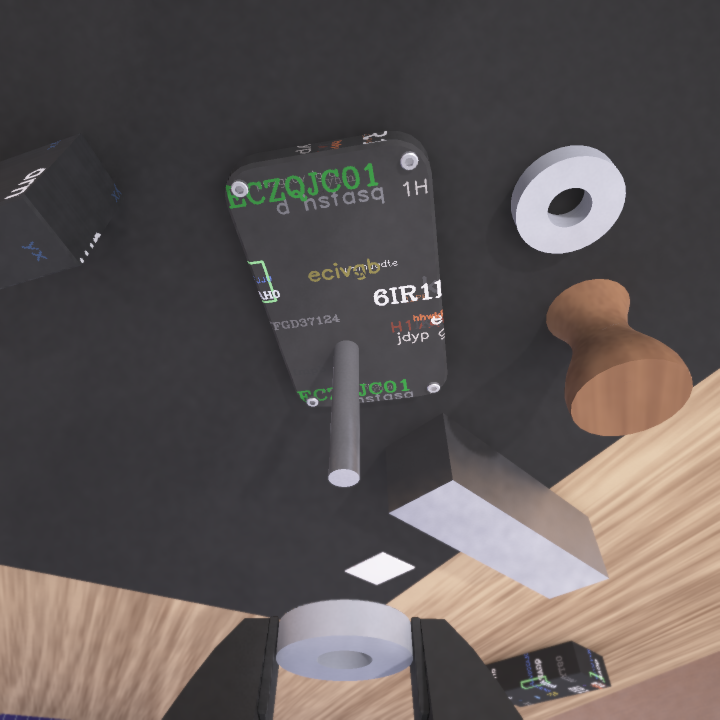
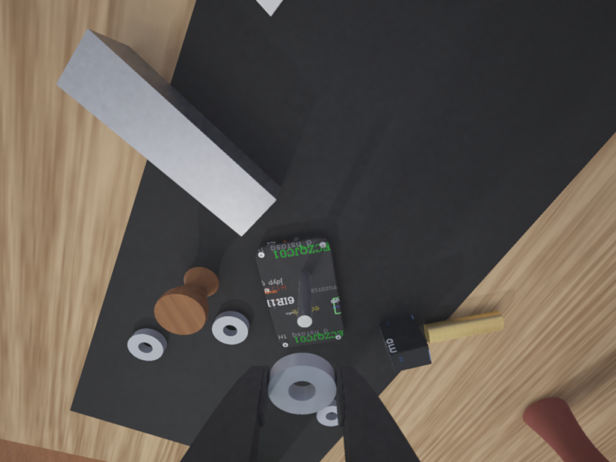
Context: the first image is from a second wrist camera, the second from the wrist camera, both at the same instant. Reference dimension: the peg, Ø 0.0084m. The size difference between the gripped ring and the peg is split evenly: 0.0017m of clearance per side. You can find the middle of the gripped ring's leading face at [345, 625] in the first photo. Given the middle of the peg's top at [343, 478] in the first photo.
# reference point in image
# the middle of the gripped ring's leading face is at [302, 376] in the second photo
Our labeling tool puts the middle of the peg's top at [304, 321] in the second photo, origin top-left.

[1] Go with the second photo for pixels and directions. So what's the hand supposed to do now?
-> It's lined up and straight, so push it straight on.
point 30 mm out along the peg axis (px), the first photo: [341, 589]
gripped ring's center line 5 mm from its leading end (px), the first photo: [344, 649]
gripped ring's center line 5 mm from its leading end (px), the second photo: [302, 386]
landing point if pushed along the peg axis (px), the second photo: [303, 320]
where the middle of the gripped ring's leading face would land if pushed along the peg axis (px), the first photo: [347, 479]
